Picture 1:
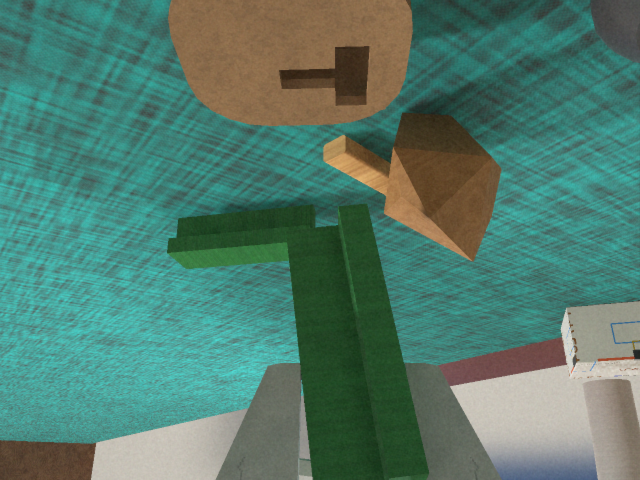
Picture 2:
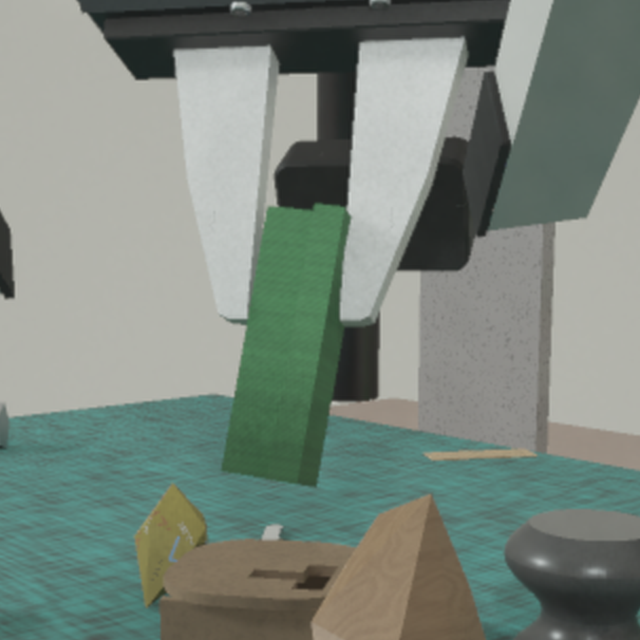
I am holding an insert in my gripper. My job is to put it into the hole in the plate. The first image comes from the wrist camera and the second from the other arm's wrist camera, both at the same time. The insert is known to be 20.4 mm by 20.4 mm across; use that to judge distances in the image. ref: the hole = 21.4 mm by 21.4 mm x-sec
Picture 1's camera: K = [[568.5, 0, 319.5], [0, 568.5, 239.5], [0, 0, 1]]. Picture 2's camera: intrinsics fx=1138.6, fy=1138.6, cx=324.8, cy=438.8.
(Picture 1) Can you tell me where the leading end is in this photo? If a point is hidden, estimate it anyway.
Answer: [326, 233]

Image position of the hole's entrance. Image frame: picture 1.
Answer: [324, 78]

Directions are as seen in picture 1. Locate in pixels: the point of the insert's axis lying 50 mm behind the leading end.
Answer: [357, 423]

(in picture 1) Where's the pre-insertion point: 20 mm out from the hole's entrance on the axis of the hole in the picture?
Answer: [325, 149]

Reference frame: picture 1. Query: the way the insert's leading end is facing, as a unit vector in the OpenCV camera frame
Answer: [-0.12, -0.78, 0.61]

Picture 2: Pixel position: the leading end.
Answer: [265, 478]

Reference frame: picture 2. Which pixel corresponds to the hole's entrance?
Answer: [290, 575]

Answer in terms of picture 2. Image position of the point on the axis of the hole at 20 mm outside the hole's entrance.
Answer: [290, 500]

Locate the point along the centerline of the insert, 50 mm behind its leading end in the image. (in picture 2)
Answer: [301, 271]

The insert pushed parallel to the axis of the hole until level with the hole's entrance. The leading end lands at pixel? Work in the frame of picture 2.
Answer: [266, 603]

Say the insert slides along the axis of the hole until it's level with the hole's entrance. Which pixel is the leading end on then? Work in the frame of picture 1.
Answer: [325, 133]

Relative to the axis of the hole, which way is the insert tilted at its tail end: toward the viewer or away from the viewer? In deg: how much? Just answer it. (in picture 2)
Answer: Away, 12.1 degrees

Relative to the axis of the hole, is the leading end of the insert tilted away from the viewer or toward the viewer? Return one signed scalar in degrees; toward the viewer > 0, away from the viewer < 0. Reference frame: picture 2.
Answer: +12.1

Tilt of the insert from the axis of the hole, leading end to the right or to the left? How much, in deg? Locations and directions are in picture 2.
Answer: Left, 10.3 degrees

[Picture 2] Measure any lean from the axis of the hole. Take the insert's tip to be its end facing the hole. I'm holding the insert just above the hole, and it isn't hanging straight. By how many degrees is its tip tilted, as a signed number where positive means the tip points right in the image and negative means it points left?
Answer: -10.3°

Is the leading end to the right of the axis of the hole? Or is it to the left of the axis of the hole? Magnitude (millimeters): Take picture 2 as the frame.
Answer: Left, 6.0 mm

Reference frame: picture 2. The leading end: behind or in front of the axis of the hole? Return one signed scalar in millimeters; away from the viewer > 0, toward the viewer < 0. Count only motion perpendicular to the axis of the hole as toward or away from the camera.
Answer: -22.4

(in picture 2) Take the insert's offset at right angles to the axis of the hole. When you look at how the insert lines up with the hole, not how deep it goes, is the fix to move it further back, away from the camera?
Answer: Yes

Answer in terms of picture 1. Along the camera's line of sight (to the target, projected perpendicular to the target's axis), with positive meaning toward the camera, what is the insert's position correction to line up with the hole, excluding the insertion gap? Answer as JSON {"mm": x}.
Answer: {"mm": 23.2}

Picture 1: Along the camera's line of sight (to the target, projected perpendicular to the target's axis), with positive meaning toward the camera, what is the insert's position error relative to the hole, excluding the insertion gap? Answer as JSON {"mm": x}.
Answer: {"mm": -23.2}
